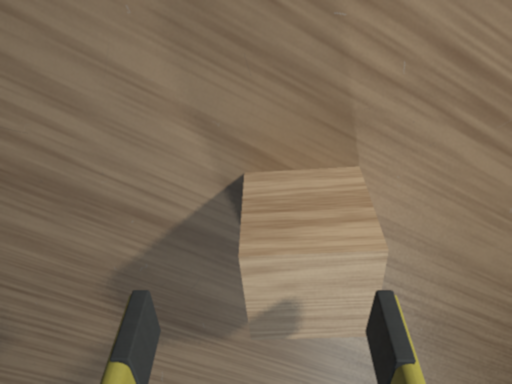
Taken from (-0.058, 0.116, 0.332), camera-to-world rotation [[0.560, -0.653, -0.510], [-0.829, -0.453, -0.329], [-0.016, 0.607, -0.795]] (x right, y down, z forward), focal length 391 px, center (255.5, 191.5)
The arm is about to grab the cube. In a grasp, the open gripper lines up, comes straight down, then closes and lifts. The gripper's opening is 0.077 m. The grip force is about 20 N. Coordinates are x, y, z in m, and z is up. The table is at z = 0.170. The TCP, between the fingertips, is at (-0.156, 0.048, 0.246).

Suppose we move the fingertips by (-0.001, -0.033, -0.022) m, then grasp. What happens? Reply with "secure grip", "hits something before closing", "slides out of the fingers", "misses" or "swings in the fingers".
secure grip

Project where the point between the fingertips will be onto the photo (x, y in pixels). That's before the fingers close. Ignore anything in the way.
(324, 295)

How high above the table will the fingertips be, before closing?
0.054 m
